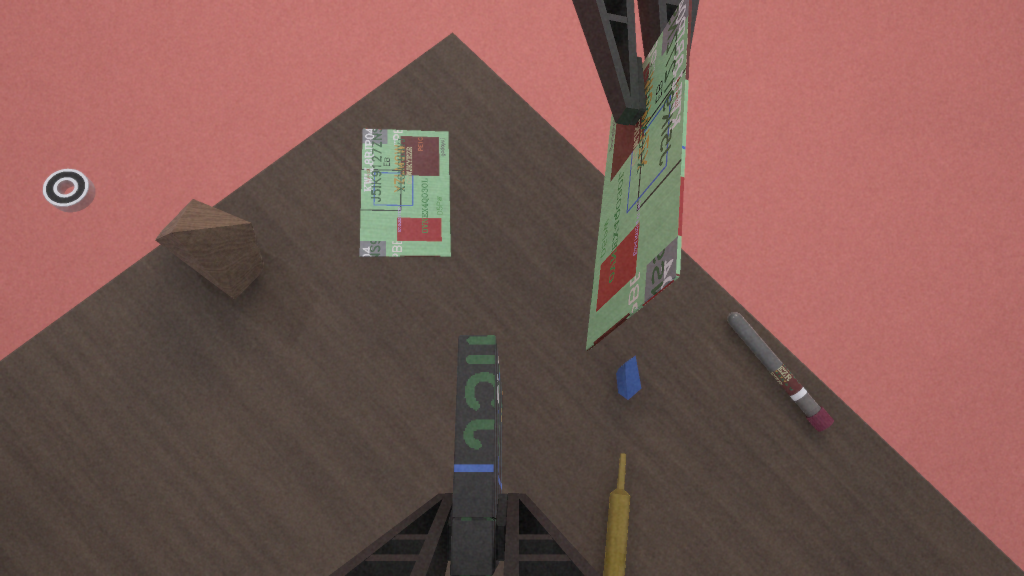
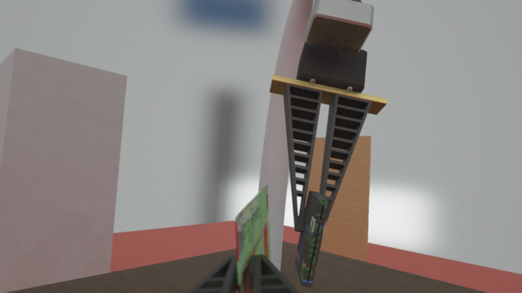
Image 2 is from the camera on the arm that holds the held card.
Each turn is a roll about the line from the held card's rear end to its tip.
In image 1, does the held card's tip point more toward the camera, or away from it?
Toward
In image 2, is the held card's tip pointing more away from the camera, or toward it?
Away
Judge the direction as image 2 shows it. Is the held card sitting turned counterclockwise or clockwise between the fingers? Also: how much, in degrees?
0 degrees
